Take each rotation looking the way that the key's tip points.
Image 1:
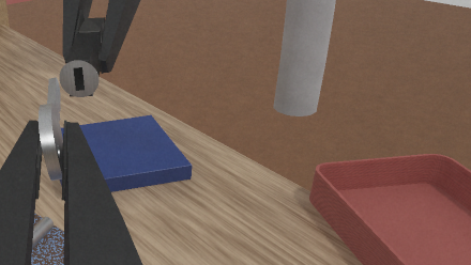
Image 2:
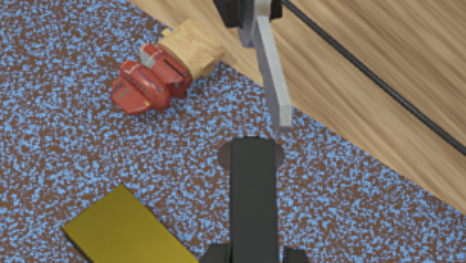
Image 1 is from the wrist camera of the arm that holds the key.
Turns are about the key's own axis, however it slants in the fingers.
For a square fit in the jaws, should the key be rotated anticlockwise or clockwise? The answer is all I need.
Clockwise
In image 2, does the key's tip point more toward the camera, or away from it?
Toward
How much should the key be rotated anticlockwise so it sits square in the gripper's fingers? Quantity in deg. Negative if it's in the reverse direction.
-13.9
